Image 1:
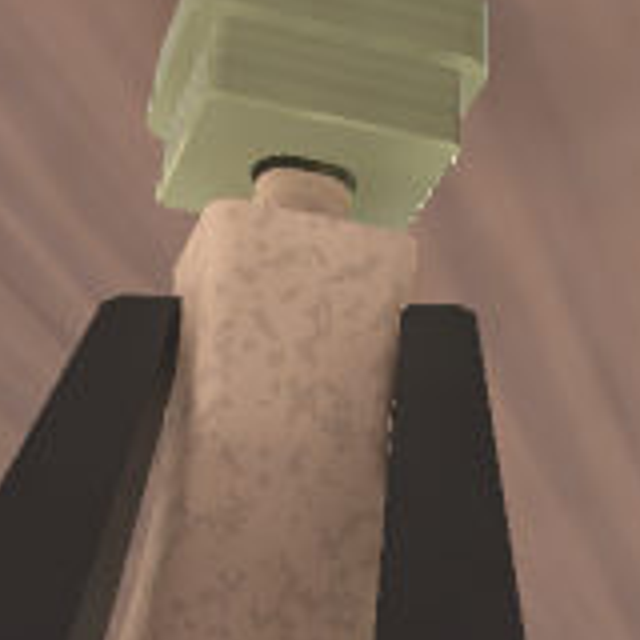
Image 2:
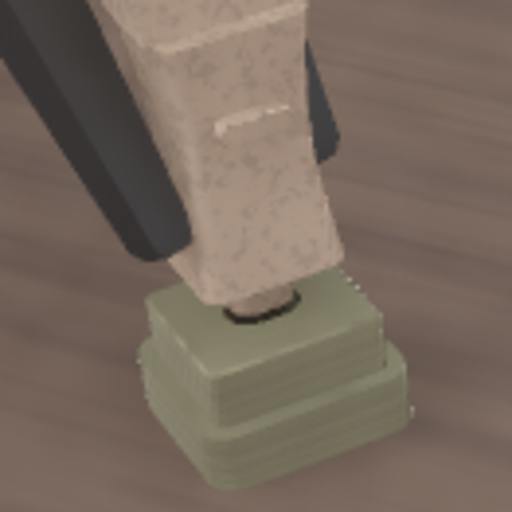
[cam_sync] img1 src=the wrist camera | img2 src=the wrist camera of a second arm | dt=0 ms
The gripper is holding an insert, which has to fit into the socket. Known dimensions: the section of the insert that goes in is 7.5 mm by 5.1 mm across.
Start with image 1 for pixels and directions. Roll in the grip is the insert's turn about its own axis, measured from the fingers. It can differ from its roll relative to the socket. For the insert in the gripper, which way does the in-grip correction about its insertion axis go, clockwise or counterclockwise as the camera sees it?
counterclockwise

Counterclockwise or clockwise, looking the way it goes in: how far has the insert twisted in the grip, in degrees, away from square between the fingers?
clockwise, 20 degrees
